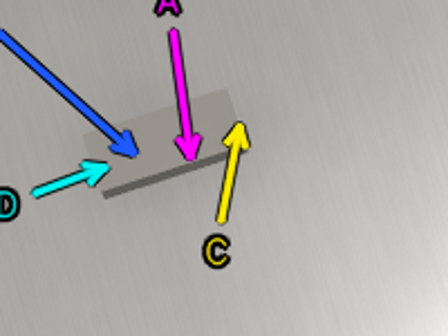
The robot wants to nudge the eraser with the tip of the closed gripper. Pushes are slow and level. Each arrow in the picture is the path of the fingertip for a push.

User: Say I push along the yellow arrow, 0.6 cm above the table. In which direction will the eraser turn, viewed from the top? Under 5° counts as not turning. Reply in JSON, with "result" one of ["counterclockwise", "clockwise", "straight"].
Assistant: {"result": "counterclockwise"}
